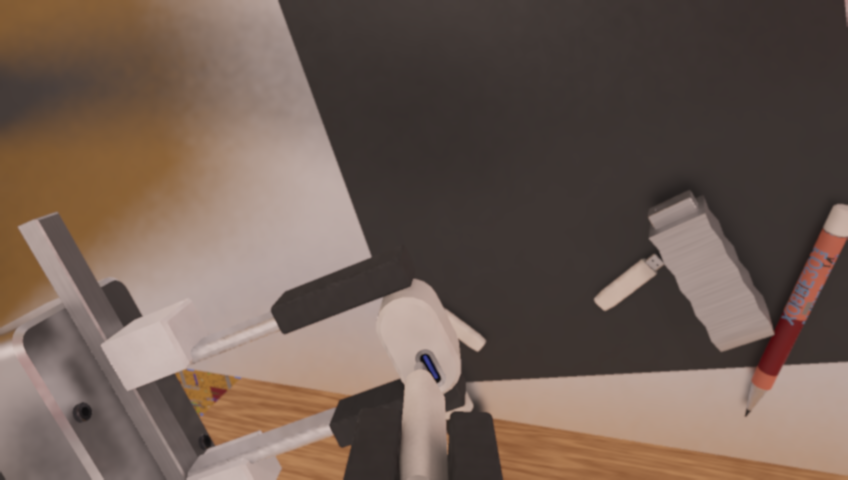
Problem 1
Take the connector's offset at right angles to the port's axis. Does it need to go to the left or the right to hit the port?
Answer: right
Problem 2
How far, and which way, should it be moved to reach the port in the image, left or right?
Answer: 1 mm right
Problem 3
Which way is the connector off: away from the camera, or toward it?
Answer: away
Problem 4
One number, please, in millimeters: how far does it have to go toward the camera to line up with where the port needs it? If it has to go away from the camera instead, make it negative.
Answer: +1 mm
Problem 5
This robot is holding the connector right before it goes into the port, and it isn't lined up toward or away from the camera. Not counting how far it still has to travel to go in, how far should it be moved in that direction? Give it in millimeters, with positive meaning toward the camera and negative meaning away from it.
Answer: +1 mm
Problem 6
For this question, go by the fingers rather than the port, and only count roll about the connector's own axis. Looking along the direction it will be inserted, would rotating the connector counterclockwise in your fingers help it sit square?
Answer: No
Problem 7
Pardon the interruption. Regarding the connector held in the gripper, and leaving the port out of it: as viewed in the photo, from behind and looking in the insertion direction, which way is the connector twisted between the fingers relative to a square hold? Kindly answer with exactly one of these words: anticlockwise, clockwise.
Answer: anticlockwise
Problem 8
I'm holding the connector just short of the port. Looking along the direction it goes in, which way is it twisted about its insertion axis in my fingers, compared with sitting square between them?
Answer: Counterclockwise
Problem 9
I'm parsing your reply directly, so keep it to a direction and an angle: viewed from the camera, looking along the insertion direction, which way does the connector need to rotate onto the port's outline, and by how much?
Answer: clockwise 3.5°
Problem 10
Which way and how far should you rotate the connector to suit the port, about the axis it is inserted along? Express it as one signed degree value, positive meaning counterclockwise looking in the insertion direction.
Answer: -3.5°
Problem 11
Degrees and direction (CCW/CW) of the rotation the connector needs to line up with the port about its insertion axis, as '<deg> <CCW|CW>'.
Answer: 3.5 CW
